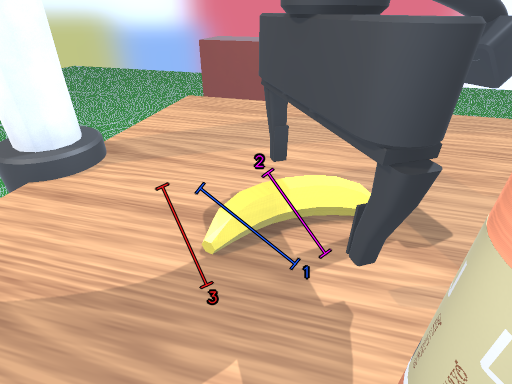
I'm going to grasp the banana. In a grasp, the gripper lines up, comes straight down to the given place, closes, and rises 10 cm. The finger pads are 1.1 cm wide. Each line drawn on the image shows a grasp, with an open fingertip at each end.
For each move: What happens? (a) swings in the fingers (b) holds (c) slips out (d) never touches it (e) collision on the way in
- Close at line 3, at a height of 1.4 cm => d
